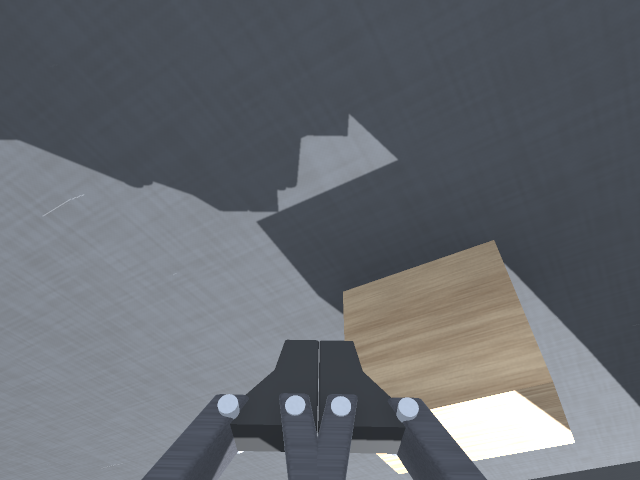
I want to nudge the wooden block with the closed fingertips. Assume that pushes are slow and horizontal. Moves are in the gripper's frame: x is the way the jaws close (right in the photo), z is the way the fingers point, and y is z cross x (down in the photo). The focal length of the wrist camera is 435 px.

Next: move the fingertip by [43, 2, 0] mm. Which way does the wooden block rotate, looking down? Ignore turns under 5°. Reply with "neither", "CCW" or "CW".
CW

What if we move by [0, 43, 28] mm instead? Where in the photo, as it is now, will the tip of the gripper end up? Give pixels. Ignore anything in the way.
[319, 352]

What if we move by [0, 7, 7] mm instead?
[319, 347]

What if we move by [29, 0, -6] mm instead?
[428, 378]

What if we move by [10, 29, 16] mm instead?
[348, 361]

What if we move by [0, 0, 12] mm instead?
[319, 321]

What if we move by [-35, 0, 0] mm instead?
[190, 352]
